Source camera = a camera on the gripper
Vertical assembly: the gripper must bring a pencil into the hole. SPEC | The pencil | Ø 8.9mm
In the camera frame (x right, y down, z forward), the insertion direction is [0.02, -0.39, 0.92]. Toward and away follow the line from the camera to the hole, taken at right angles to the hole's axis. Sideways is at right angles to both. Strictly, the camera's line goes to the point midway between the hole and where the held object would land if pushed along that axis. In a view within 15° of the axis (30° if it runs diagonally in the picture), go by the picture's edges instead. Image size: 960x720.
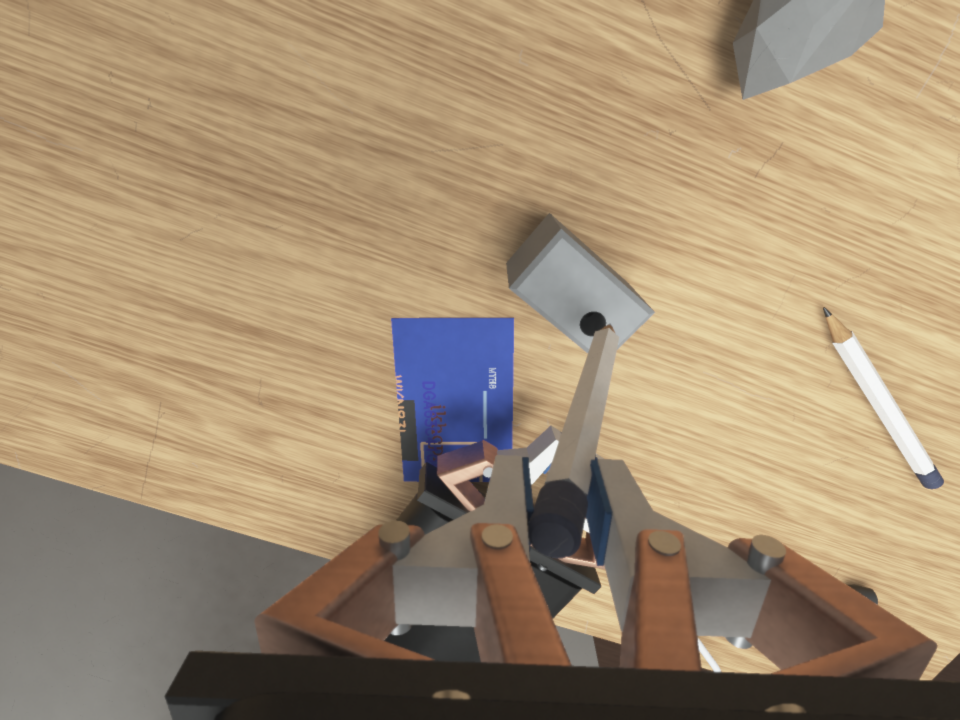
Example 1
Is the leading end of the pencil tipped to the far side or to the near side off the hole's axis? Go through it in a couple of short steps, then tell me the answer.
Leading end at (609, 324)
50 mm back along its center line: (594, 381)
If it were straight, that would be at (648, 386)
The difference has a component of 26.2 px to the near side
At about 3.38 px/mm, that's 26.2 / 3.38 = 7.8 mm
Its back end leans asin(7.8 / 50) = 9° that way, so its leading end points to the far side
So: Far side
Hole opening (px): (592, 324)
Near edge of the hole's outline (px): (586, 313)
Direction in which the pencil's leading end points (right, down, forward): [0.29, -0.36, 0.89]
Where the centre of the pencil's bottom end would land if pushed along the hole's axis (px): (607, 320)
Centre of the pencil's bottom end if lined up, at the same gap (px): (595, 328)
